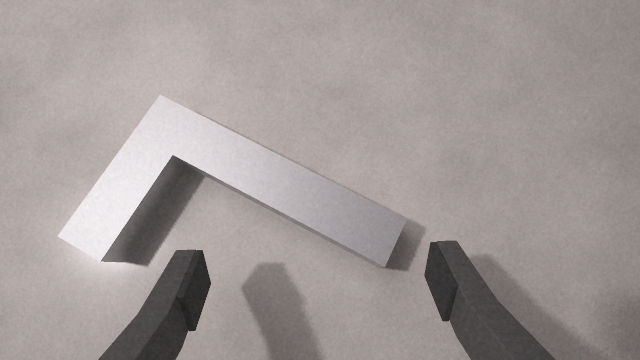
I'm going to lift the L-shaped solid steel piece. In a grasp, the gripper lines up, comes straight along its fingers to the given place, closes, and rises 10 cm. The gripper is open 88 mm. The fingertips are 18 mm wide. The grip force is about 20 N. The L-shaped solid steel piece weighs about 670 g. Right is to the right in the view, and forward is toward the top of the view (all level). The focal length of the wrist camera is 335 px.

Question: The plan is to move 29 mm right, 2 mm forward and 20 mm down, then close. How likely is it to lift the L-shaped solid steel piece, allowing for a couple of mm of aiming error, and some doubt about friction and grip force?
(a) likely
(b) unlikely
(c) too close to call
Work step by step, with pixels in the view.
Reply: Open fingertips: (283, 261) and (474, 254)
Their height above the table: 12 mm
Way in: clear.
The fingers overlap it by 7 mm from their tips.
They meet a corner or a slope.
That's too steep for friction to hold.
Answer: b

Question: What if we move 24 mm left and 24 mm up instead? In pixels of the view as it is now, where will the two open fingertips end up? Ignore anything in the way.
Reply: (111, 265) and (377, 256)

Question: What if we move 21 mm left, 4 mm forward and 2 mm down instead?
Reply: (158, 255) and (372, 248)
